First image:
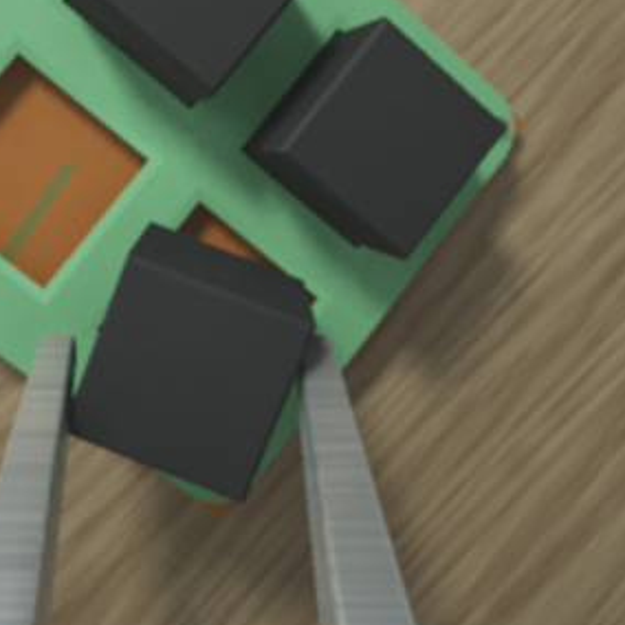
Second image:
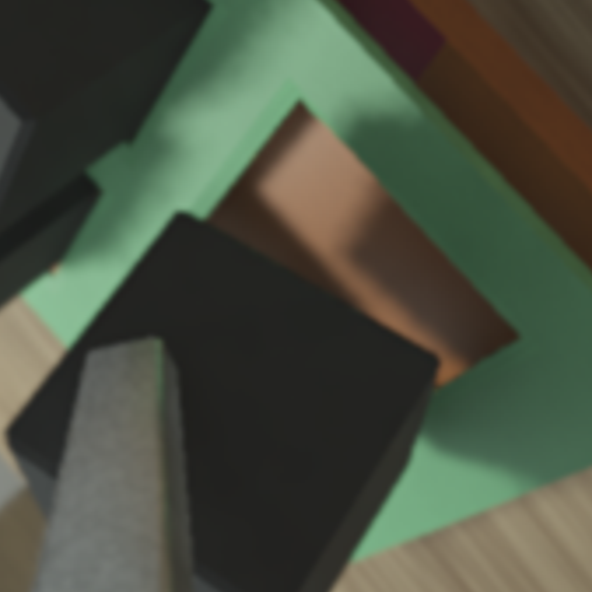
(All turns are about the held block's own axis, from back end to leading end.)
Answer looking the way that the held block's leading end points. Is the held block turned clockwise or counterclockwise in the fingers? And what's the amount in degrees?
clockwise, 21°

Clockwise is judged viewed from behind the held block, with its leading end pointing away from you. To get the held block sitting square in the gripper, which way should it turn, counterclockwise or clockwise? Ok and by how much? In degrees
counterclockwise, 21°

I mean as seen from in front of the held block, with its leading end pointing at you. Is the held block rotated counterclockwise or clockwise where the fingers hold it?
counterclockwise

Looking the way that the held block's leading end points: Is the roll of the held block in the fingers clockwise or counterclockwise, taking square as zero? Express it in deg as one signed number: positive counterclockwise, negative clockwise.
-21
